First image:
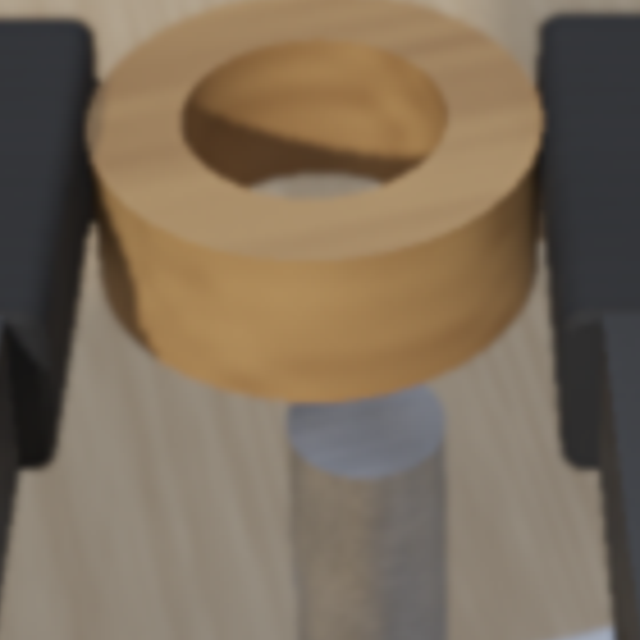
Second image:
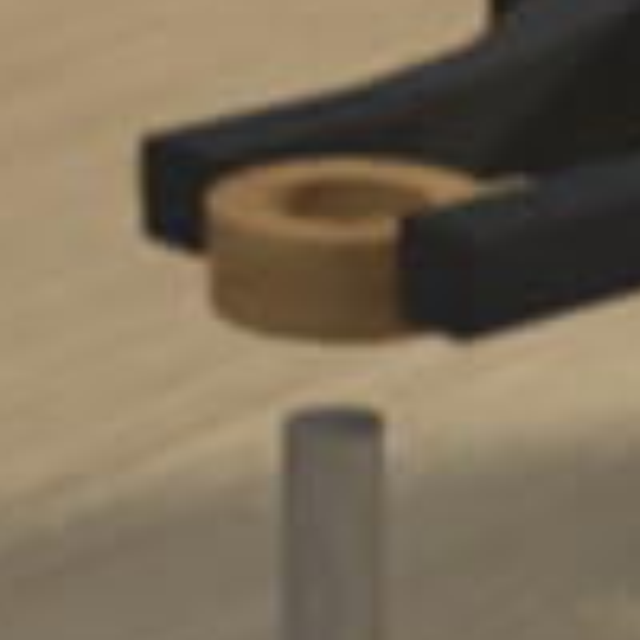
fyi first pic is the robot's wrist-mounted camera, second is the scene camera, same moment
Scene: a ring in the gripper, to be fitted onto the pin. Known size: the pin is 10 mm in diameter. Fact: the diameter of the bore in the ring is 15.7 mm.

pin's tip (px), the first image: [365, 420]
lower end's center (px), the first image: [318, 254]
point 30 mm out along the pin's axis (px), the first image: [353, 18]
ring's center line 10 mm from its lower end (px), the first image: [314, 119]
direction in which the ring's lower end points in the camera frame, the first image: [0.04, 0.88, 0.46]
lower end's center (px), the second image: [348, 302]
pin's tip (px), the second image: [333, 421]
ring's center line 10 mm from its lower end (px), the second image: [348, 201]
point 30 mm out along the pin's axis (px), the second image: [333, 120]
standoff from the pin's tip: 13 mm
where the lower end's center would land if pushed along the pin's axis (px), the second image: [347, 429]
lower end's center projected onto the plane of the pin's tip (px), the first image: [325, 416]

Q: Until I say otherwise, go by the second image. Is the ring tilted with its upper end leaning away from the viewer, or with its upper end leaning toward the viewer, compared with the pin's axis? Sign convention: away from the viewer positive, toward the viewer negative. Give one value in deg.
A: 0

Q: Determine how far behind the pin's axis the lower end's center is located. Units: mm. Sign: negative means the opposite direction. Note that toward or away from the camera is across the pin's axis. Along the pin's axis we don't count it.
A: -2

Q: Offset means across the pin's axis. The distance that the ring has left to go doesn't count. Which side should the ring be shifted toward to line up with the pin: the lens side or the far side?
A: the far side
